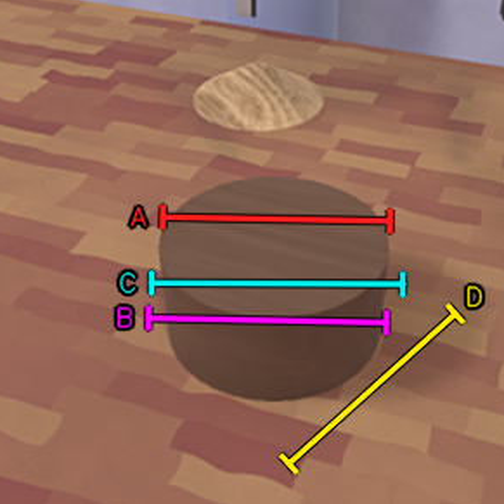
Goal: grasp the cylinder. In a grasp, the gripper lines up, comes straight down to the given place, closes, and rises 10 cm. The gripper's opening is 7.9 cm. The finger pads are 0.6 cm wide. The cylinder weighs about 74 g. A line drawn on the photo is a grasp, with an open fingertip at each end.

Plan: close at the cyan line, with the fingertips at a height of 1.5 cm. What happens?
It's held firmly, and lifts cleanly.
